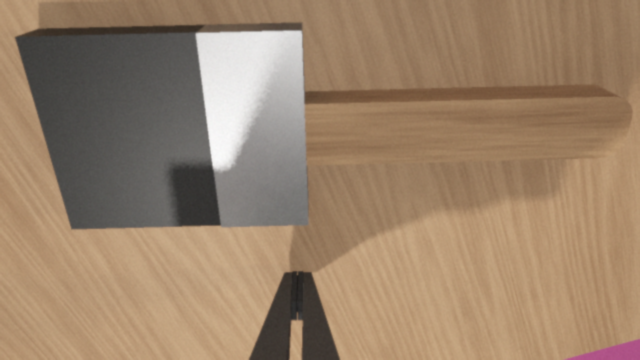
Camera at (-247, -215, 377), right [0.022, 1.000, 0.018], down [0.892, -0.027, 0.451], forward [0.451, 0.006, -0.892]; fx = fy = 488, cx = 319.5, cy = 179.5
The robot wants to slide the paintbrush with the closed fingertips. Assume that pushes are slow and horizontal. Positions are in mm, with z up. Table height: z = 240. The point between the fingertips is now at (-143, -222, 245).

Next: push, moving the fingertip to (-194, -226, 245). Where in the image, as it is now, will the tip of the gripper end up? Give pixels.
(278, 138)

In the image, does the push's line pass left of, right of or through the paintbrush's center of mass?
Through it

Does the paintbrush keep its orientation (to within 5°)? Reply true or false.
true
